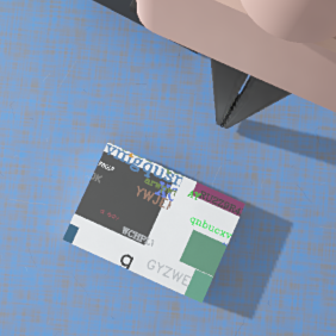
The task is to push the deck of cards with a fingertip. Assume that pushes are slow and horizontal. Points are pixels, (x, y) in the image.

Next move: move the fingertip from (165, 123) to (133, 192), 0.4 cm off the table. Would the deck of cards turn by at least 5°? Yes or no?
Yes
